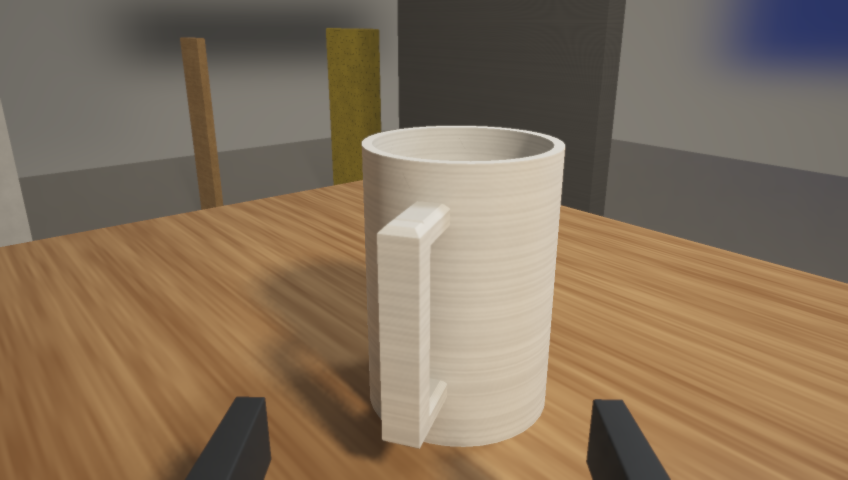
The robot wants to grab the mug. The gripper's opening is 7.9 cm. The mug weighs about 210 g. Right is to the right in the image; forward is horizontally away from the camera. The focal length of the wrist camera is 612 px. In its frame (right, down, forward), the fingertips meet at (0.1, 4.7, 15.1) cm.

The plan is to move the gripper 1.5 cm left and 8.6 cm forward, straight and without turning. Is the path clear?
No.

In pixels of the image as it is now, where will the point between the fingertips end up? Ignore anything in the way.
(386, 287)

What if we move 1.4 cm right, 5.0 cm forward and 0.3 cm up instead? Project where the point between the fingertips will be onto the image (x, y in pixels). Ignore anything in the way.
(470, 326)
